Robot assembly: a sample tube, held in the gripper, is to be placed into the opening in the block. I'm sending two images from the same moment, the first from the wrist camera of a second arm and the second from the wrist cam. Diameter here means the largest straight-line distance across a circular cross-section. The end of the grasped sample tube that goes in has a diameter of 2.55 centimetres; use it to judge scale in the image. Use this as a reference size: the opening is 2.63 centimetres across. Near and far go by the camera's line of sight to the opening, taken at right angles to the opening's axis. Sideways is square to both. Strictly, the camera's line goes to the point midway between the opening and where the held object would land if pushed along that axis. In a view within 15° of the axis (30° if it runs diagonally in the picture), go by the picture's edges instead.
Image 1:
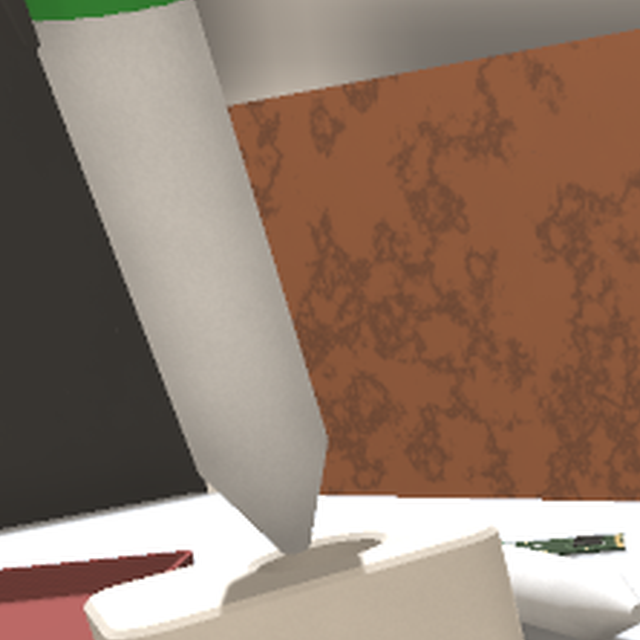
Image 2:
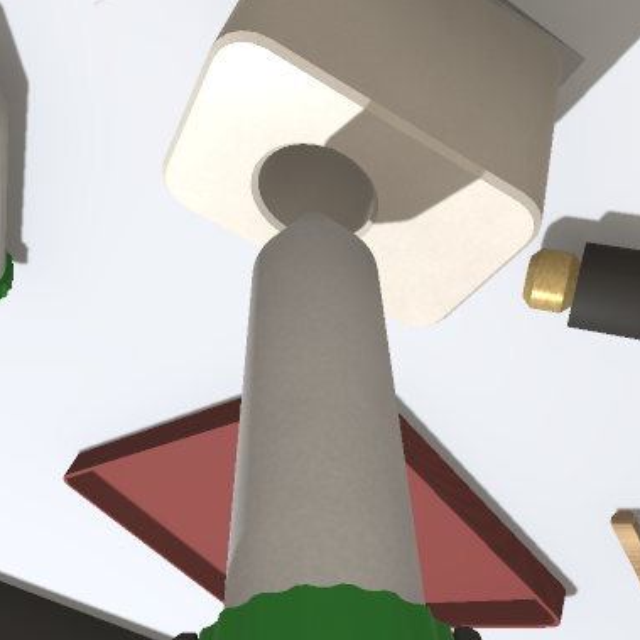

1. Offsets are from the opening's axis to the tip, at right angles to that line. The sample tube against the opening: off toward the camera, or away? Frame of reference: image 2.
away
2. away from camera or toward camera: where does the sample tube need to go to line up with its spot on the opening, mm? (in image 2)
toward camera, 6.0 mm
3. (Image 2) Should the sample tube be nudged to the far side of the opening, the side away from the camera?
No
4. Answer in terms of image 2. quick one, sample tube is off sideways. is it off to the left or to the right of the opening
to the right
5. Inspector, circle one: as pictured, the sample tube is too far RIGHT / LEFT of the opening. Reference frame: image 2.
Right
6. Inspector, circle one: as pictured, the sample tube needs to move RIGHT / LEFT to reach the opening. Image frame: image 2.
Left
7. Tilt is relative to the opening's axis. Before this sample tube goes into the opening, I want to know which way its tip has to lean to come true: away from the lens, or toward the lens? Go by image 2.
Toward the lens
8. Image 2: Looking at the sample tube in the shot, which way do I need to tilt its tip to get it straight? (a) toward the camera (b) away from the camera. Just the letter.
a
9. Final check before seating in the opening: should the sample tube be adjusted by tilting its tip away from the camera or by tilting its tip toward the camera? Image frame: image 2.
It should be adjusted by tilting its tip 18° toward the camera.
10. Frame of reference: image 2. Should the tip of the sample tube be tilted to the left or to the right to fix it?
The tip should be tilted to the right.
